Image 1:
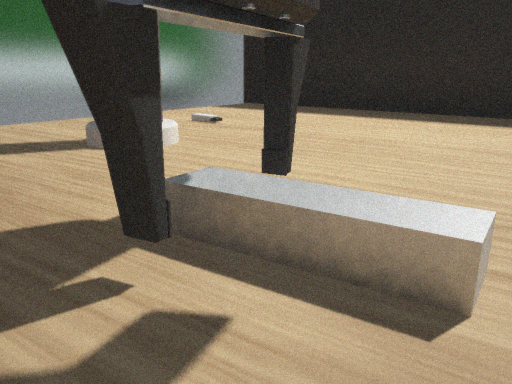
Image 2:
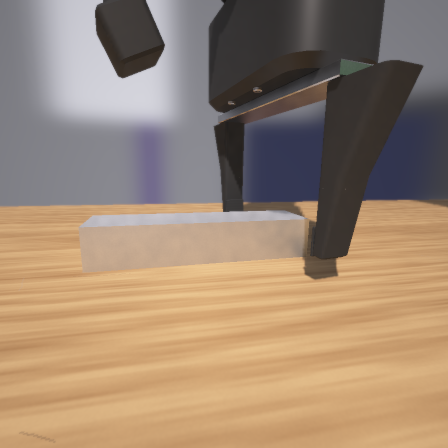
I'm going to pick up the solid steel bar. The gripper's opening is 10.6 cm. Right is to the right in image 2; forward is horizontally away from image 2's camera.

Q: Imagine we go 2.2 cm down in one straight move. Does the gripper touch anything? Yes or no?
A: Yes
